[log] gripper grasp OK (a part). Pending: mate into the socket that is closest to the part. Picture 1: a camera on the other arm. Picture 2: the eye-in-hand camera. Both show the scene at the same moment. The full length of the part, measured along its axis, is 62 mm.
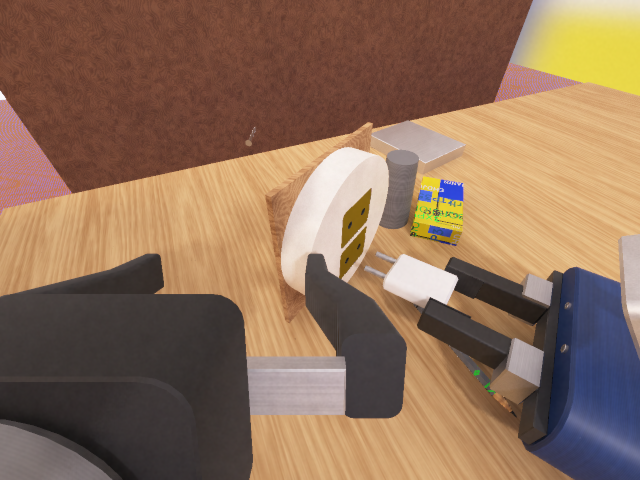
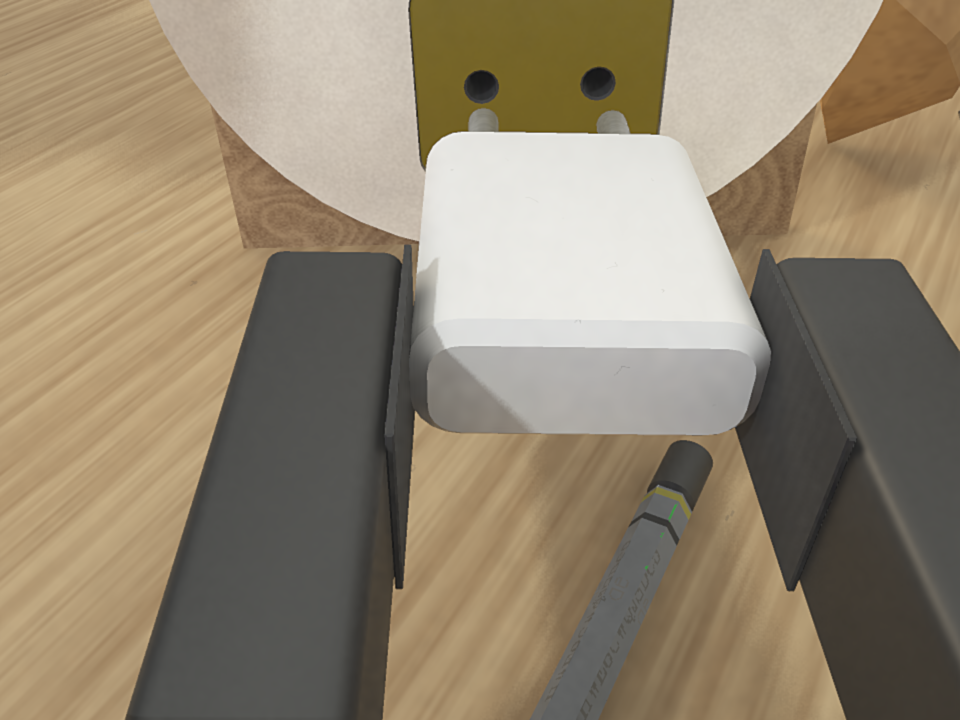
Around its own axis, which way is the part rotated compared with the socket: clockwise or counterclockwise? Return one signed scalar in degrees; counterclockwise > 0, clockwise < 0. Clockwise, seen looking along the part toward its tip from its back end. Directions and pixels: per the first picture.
-3
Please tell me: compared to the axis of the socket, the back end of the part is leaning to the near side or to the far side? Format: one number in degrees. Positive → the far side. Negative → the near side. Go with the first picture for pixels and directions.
-1
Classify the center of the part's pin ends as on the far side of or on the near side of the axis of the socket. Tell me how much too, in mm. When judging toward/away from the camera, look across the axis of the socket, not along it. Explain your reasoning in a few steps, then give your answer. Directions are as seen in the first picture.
The first picture: tip at (370, 260), socket at (353, 253)
The second picture: tip at (547, 122), socket at (539, 85)
Let g be the gap along the axis, d the offset away from the first picture's camera, and s the offset downward in the first picture
s ≈ -0.9 mm
In the first picture it looks 14.9 mm out along the axis: 0.95 g + 0.3 d = 14.9
In the second picture it looks 5.4 mm out along the axis: 0.4 g + 0.78 d + 0.49 s = 5.4
Solving: g = 15.9 mm, d = -0.7 mm
Final answer: near side, 0.7 mm
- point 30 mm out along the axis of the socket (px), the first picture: (386, 269)
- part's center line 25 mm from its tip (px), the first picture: (400, 273)
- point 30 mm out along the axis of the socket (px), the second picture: (552, 174)
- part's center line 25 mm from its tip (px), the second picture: (560, 203)
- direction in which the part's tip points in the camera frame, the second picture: [-0.01, -0.62, 0.79]
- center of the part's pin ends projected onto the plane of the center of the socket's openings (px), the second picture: (540, 78)
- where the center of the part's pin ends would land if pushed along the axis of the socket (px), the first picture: (353, 252)
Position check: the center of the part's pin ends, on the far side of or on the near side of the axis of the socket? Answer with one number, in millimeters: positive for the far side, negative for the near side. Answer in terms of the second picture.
-1.0
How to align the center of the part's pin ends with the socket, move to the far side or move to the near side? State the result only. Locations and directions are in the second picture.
far side
